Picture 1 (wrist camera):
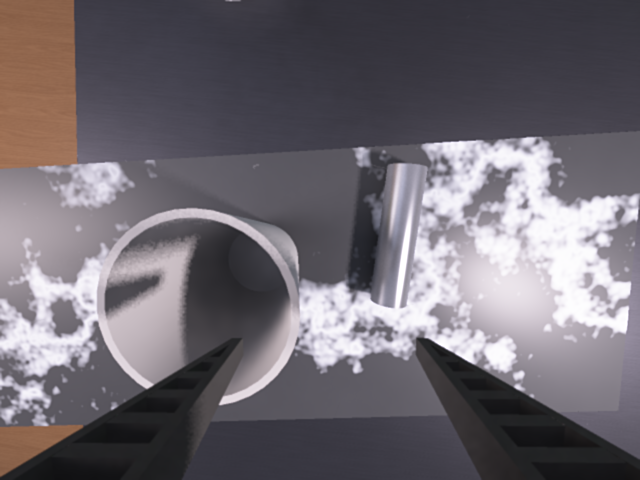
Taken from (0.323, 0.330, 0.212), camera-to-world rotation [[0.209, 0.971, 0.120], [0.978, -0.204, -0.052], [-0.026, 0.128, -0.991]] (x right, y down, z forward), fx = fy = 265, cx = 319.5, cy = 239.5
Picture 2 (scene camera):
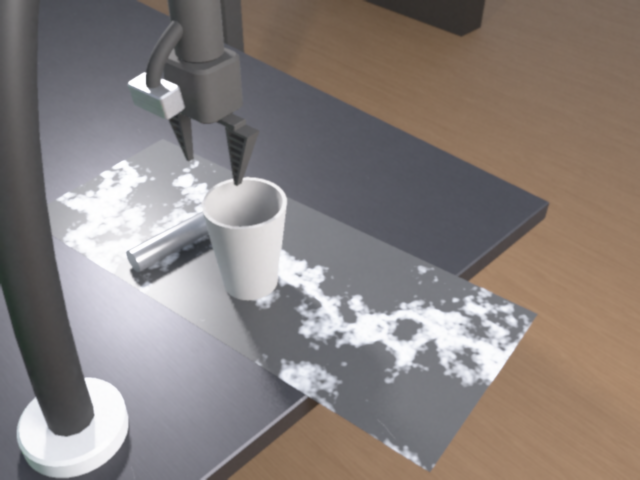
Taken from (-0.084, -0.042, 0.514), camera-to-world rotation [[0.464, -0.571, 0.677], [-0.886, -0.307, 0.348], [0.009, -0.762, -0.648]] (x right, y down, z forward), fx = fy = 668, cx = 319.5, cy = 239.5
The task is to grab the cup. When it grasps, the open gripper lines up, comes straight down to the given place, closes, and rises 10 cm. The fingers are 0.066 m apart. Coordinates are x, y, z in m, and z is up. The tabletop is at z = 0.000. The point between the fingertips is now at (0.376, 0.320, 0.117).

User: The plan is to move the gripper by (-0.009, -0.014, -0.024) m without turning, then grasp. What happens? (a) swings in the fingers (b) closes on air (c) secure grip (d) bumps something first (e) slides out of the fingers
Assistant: c

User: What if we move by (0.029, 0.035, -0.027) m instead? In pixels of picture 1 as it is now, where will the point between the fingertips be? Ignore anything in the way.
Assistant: (409, 358)

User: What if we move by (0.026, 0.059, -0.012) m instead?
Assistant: (474, 362)

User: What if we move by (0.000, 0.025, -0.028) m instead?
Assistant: (380, 306)

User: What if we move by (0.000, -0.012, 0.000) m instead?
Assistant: (298, 352)

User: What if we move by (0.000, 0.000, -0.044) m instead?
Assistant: (328, 304)

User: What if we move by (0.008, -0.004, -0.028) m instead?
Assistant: (324, 333)

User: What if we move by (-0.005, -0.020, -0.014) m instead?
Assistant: (280, 326)

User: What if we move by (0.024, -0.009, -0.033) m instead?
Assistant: (321, 358)
